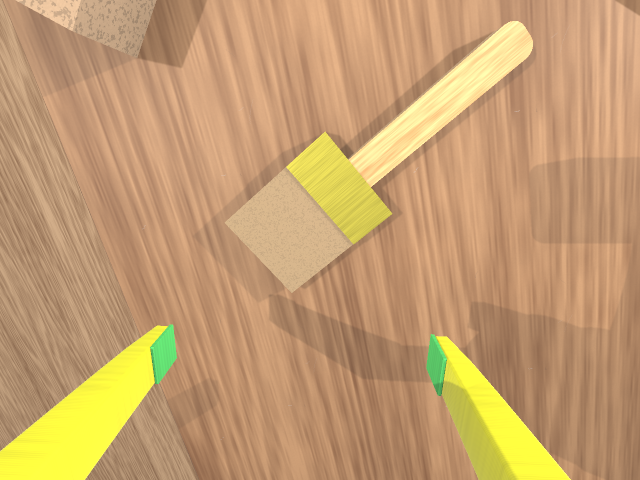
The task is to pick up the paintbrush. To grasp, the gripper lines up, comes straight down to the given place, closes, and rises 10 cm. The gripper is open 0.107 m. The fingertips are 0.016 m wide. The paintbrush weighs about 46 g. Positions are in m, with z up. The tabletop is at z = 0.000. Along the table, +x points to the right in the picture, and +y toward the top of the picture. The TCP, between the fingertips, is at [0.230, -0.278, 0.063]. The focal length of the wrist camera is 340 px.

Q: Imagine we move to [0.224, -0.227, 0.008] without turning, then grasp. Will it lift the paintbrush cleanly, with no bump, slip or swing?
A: Yes

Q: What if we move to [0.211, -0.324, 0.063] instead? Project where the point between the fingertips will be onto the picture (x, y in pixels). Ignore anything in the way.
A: [261, 432]

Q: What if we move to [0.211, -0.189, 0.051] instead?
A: [250, 124]
